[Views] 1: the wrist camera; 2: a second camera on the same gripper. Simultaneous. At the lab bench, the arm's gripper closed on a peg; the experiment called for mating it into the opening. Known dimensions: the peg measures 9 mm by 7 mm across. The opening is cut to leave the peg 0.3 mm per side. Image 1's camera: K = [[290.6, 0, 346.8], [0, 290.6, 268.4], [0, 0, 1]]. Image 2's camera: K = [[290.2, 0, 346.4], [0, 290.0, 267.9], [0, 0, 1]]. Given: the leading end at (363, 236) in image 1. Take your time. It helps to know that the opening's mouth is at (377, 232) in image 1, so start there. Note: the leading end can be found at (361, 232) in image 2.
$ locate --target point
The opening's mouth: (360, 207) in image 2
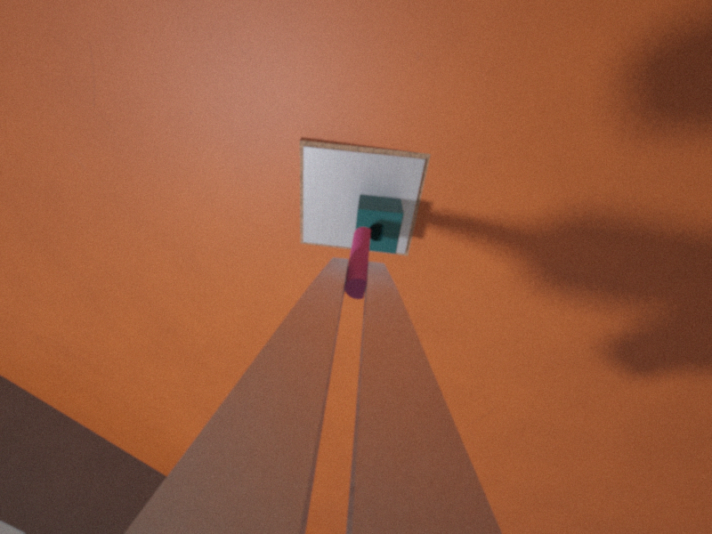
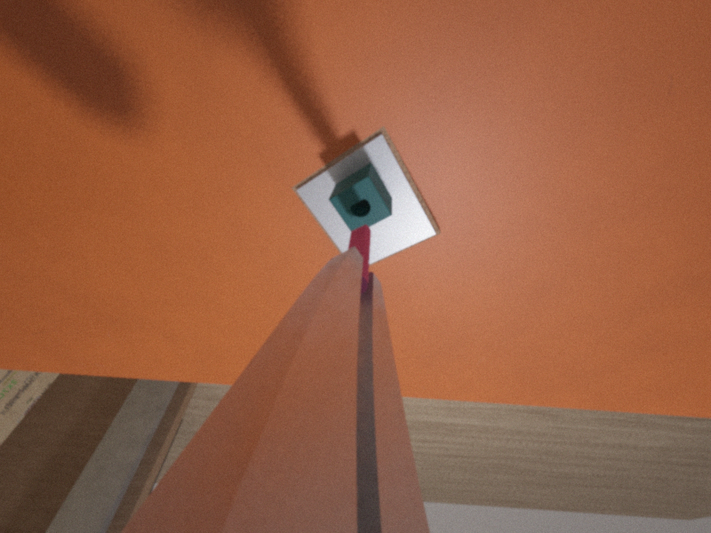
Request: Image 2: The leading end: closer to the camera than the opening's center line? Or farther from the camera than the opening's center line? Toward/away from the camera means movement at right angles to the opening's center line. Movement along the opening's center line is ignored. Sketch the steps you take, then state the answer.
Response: Image 2: leading end at (361, 232), opening at (360, 207)
Image 1: leading end at (363, 236), opening at (377, 232)
Let g be the gap along the axis, d the offset away from image 2's camera, and s the offset to the right in image 2
s ≈ 2.7 mm
In image 2 it looks 10.4 mm out along the axis: 0.4 g + 0.92 d - 0.02 s = 10.4
In image 1 it looks 1.5 mm out along the axis: 0.42 g - 0.7 d + 0.57 s = 1.5
Solving: g = 10.9 mm, d = 6.6 mm
Final answer: farther
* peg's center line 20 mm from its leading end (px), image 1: (360, 260)
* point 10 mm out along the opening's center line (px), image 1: (377, 241)
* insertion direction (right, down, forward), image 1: [0.09, -0.53, 0.84]
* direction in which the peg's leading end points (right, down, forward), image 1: [0.10, -0.56, 0.82]
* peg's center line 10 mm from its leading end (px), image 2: (359, 243)
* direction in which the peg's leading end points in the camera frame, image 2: [0.10, -0.56, 0.82]
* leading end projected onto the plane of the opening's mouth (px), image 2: (363, 221)
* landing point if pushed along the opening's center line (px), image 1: (364, 226)

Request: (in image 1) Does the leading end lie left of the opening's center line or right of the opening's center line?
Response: left

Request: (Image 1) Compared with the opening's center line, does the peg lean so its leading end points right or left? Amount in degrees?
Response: 1 degree right
